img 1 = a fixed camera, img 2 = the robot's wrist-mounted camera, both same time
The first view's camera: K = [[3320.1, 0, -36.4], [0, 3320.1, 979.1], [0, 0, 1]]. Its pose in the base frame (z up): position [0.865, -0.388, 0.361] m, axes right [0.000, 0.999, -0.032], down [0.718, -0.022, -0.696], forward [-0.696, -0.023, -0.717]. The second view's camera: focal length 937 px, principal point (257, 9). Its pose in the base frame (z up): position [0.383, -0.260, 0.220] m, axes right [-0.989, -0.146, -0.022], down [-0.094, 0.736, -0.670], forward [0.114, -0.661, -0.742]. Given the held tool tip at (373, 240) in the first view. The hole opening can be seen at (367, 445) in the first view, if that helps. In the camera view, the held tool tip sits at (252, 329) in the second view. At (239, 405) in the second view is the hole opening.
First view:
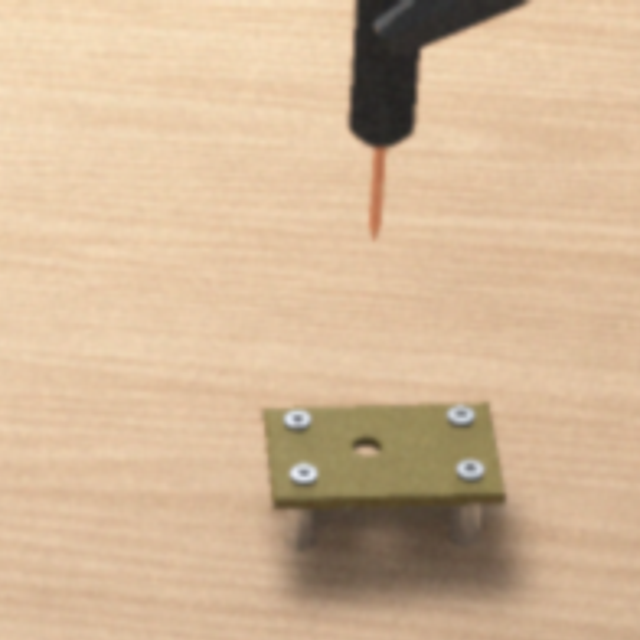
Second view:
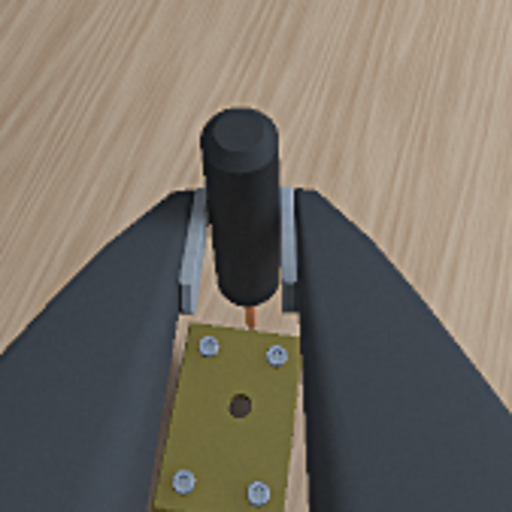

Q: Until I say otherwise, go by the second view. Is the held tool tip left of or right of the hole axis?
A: Right
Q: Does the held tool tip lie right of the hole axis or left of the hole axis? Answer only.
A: Right
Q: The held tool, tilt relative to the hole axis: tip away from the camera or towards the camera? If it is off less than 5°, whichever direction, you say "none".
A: none
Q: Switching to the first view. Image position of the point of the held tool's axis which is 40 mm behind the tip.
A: (388, 21)
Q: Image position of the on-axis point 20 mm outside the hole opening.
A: (373, 349)
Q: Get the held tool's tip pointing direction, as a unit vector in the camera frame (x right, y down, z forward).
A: [0.03, 0.69, 0.72]
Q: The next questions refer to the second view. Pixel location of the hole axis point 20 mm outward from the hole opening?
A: (236, 370)
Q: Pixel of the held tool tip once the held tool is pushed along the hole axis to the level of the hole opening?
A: (256, 405)
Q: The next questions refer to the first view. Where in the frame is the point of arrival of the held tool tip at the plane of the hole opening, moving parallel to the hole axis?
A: (361, 433)
